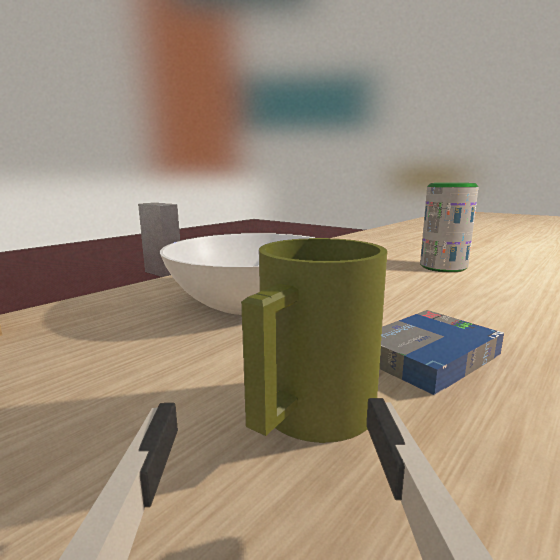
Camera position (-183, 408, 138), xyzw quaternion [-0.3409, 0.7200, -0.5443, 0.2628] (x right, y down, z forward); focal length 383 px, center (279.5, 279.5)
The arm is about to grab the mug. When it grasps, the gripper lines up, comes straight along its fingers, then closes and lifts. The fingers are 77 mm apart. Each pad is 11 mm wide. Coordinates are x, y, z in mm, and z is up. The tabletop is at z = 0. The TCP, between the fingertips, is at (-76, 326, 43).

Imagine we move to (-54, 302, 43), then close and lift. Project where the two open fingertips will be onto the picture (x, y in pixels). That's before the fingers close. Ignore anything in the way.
(205, 376) and (363, 372)

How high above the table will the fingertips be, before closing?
43 mm

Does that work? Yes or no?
Yes
